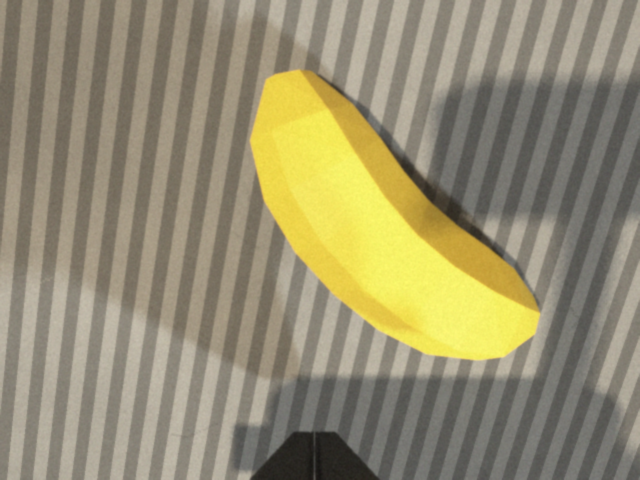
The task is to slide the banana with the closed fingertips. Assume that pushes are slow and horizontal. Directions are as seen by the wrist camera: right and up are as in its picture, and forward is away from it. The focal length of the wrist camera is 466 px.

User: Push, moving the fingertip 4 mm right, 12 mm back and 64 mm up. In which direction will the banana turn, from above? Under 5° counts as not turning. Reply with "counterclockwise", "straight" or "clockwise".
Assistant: clockwise

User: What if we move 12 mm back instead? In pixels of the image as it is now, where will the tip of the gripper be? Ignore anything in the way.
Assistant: [313, 457]
